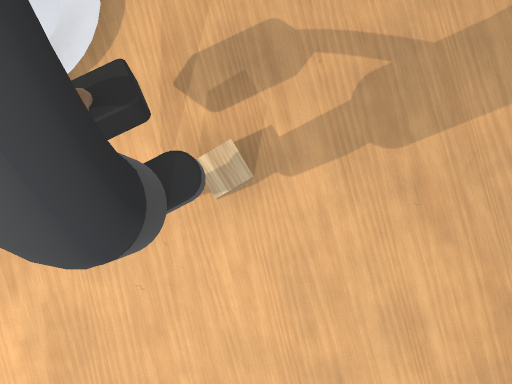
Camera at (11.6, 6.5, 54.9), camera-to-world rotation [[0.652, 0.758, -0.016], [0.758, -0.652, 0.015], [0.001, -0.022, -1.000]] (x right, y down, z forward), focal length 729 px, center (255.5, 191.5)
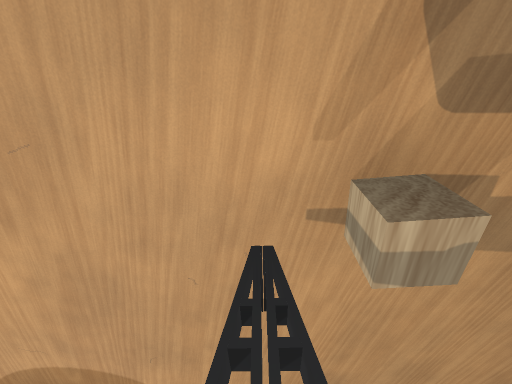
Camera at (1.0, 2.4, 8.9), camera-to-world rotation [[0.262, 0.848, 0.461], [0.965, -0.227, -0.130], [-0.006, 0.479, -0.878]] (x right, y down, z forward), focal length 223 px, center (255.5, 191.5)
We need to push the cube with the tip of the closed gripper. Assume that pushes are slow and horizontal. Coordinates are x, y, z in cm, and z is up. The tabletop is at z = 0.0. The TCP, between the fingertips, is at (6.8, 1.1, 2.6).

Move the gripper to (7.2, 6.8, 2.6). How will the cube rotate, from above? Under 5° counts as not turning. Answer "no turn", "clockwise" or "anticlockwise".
clockwise
